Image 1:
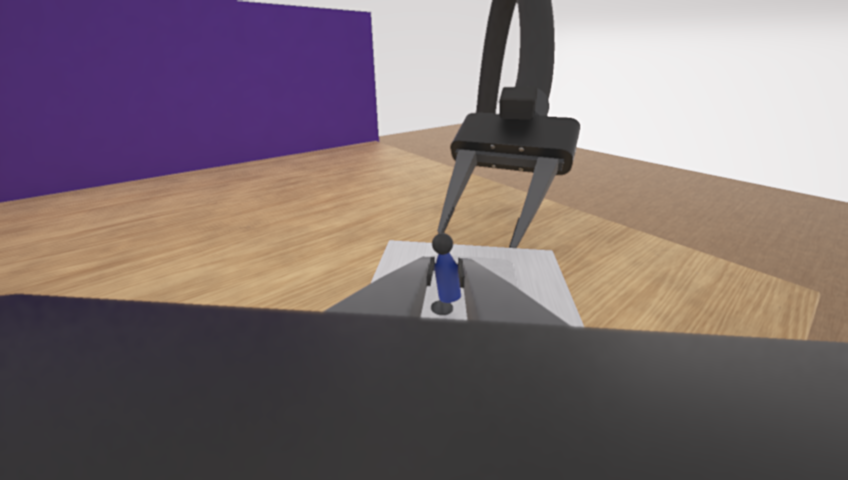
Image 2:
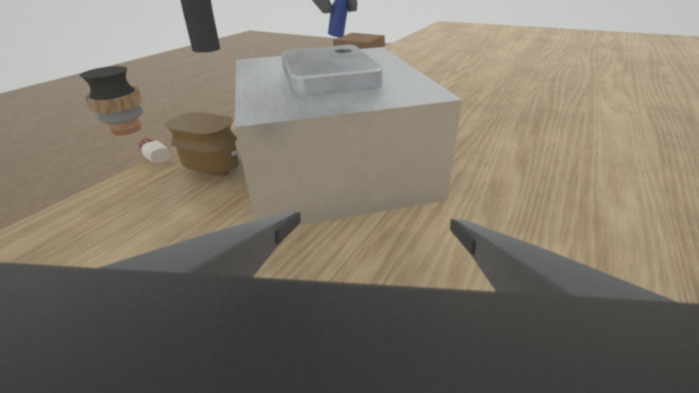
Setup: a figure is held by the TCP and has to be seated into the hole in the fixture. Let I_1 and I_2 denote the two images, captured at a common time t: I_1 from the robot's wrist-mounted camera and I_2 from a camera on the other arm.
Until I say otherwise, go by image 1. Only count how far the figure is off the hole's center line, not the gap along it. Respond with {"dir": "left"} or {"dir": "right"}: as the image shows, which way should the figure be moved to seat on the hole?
{"dir": "left"}
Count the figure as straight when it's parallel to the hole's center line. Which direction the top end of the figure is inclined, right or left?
It is inclined to the left.
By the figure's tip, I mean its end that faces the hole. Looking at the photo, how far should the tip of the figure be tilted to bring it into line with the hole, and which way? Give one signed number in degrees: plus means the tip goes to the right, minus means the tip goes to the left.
-9°
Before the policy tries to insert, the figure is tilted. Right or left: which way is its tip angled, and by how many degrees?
Right, 9 degrees
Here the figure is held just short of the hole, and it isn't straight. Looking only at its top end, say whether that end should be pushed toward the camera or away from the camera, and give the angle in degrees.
Toward the camera, 8°
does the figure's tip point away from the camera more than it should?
no
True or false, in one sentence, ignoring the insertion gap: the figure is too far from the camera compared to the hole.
False, it is not too far from the camera.
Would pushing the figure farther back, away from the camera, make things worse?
No
